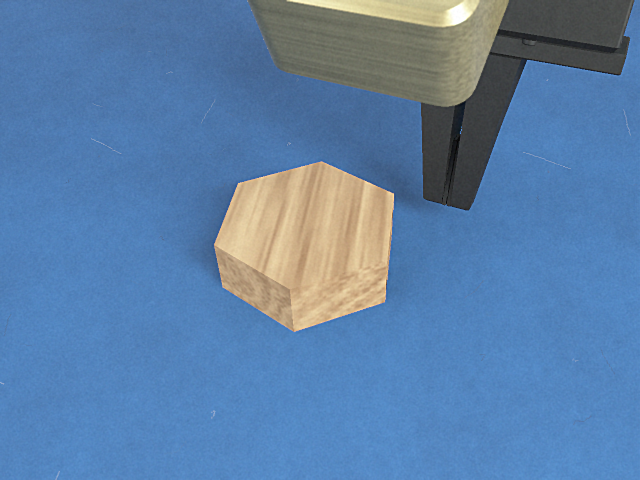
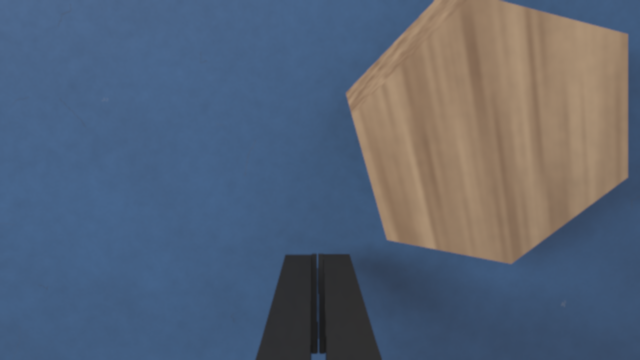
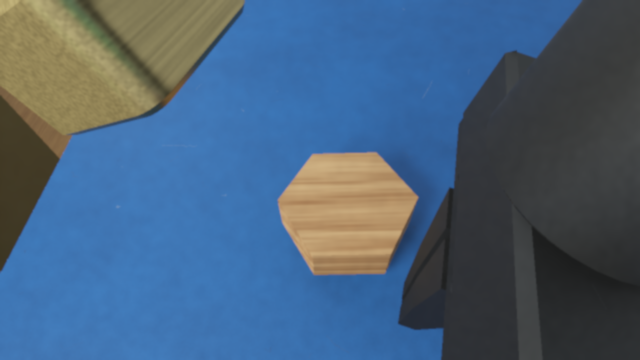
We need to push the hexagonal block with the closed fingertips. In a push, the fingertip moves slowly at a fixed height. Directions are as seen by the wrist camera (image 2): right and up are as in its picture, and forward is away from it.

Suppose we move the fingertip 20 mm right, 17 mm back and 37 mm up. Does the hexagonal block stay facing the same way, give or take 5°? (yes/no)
no
